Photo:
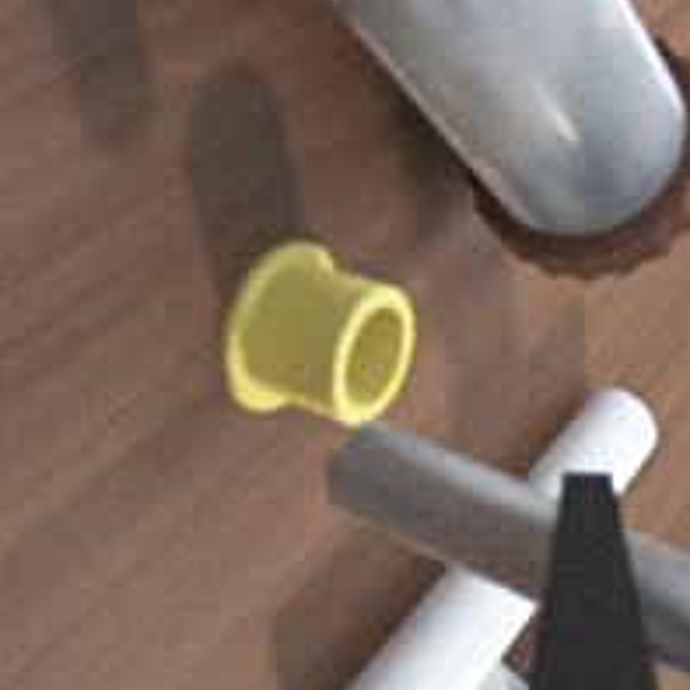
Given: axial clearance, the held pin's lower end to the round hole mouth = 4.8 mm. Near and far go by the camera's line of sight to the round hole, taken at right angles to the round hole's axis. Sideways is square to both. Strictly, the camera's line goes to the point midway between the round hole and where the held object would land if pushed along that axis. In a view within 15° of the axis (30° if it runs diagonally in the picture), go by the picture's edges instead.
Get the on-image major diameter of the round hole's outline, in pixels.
109 px

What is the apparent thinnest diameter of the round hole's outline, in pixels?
53 px

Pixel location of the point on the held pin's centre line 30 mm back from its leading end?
(615, 582)

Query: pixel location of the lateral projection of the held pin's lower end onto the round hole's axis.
(411, 368)

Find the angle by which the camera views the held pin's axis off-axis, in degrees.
64°

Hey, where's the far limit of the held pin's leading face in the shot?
(357, 461)

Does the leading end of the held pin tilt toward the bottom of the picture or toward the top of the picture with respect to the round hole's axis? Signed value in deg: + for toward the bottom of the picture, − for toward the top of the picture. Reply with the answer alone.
-3

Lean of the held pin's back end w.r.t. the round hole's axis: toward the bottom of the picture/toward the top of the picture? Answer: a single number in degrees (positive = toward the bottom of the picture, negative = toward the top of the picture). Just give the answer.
3

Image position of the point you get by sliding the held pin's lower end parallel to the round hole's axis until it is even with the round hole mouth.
(307, 443)

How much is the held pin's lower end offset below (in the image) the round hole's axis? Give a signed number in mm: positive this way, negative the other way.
10.3

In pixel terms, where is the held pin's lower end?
(344, 458)

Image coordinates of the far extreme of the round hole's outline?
(399, 366)

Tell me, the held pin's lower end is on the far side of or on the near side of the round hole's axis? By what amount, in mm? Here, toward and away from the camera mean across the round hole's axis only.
near side, 6.7 mm

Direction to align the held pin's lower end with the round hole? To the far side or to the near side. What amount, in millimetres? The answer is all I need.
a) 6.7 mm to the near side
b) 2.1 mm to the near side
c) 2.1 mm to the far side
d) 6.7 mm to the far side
d

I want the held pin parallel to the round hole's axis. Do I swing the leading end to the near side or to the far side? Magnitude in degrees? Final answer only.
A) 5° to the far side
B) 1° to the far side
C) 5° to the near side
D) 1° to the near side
A

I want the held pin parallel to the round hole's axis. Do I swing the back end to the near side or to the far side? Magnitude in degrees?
near side, 5°
